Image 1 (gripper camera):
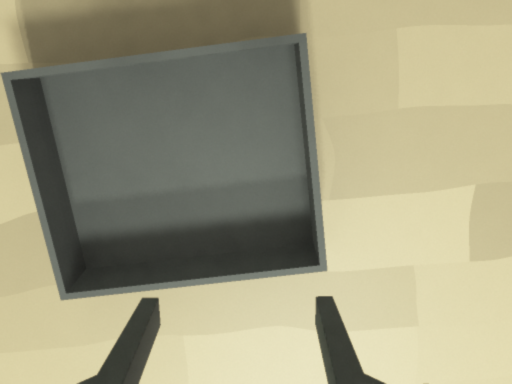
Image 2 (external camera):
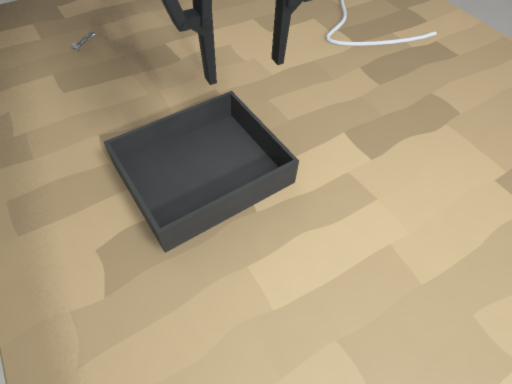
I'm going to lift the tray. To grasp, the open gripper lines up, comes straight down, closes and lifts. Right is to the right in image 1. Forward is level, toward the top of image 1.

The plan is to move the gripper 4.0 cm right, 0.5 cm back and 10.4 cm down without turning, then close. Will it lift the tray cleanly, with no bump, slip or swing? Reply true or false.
true

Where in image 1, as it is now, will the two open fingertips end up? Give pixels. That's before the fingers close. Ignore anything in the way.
[270, 222] and [365, 221]

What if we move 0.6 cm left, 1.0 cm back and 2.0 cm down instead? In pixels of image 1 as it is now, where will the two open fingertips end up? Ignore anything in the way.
[156, 309] and [293, 308]

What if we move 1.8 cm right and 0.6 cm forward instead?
[211, 295] and [368, 294]

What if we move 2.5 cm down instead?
[172, 278] and [307, 277]

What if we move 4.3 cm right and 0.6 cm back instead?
[286, 327] and [440, 326]
